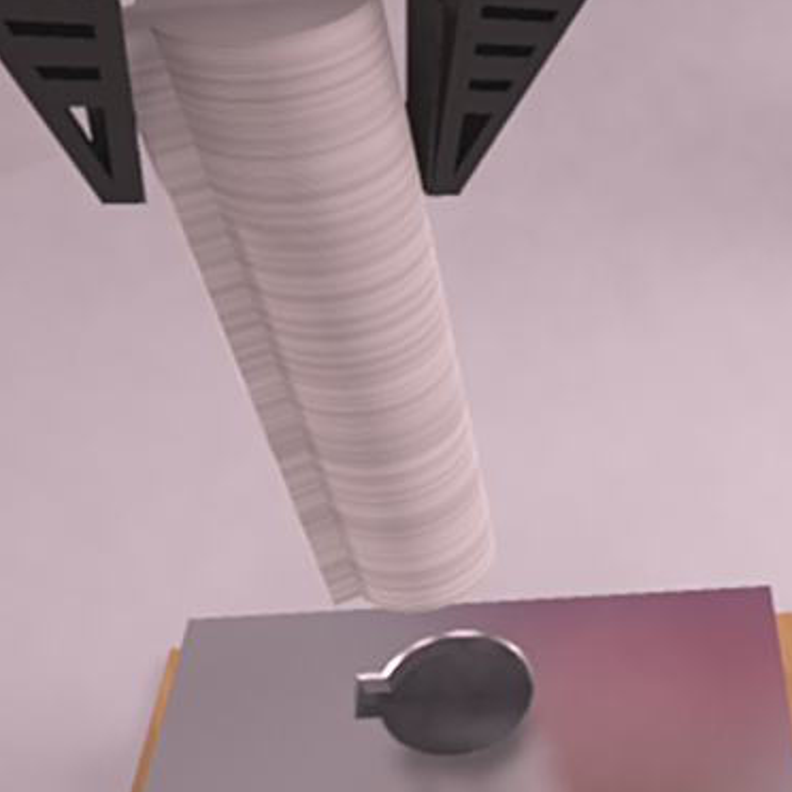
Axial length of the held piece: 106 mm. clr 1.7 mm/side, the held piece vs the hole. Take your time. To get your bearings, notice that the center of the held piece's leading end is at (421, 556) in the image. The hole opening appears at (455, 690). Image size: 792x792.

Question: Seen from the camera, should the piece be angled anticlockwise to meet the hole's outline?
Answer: No
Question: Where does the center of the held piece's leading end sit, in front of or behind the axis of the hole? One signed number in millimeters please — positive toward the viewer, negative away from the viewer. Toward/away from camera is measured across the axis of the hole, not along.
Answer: -12
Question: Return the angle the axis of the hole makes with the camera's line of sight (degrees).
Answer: 40°
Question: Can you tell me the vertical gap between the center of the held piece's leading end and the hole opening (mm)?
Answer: 31 mm
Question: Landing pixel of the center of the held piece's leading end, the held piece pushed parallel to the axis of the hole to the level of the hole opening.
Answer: (449, 651)
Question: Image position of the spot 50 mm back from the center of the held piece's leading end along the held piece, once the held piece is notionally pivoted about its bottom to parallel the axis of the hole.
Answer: (360, 352)
